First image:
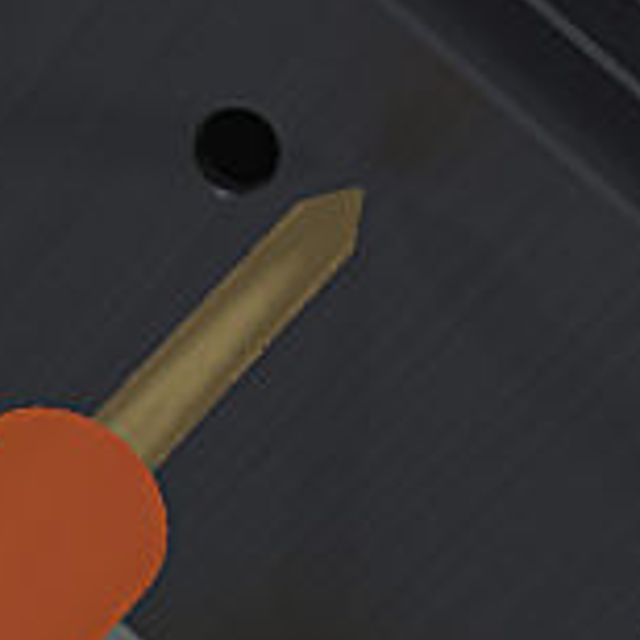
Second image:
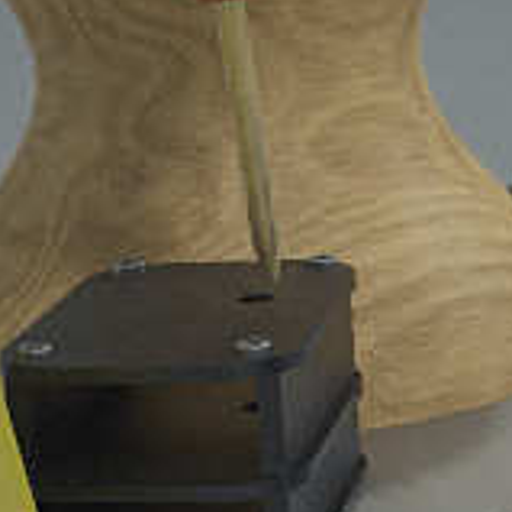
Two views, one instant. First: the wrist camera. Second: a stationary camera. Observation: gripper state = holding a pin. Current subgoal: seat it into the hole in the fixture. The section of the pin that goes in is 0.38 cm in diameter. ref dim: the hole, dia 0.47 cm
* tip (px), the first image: (358, 191)

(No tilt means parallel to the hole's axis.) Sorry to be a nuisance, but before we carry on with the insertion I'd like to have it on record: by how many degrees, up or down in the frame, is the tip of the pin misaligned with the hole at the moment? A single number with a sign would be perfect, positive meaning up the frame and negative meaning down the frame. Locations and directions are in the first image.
+4°

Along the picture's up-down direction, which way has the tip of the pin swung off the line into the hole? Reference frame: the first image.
Upward
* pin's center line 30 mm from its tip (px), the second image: (237, 57)
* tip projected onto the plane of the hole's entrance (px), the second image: (275, 308)
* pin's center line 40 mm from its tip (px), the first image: (53, 518)
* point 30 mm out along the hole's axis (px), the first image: (47, 340)
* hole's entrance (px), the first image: (234, 153)
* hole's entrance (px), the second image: (254, 298)

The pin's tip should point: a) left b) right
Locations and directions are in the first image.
a

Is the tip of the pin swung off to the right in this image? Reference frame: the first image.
Yes.
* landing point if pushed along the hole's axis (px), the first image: (371, 176)
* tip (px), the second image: (274, 287)

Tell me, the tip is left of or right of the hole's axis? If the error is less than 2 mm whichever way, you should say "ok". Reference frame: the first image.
right

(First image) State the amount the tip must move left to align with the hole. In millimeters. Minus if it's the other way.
7.6

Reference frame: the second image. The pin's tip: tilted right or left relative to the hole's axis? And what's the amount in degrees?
right, 5°

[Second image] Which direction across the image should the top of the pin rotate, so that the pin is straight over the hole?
Right

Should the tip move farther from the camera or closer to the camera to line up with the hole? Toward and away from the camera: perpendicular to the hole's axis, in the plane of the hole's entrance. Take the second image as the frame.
farther

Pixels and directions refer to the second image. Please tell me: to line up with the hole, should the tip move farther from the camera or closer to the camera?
farther
